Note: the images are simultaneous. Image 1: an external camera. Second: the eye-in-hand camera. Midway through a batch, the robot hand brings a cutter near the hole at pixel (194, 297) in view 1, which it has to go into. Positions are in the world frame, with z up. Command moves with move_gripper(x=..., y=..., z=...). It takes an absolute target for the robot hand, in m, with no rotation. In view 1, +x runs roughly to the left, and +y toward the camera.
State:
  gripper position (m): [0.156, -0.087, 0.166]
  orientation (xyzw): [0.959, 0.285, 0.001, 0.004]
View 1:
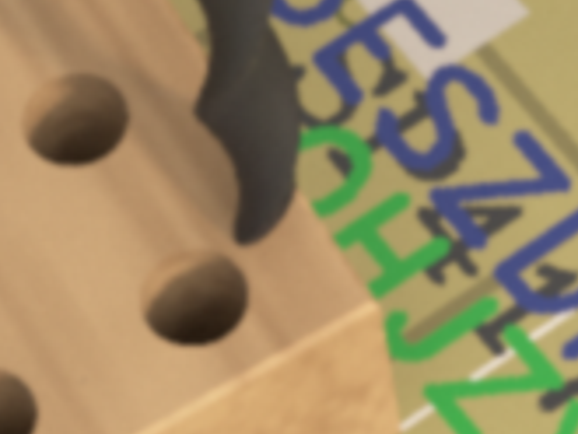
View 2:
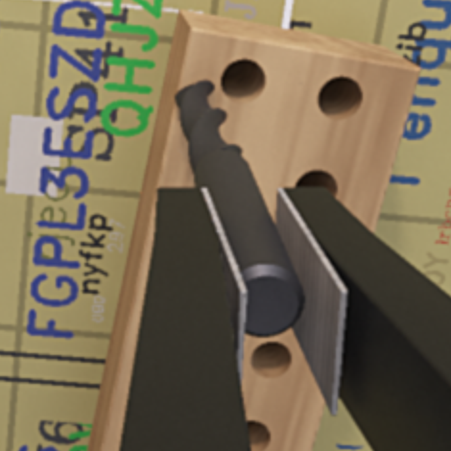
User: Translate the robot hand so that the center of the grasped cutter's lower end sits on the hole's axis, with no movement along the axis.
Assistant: move_gripper(x=0.166, y=-0.077, z=0.166)
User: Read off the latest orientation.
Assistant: [0.959, 0.285, 0.001, 0.004]
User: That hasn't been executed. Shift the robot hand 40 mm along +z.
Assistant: move_gripper(x=0.156, y=-0.087, z=0.206)
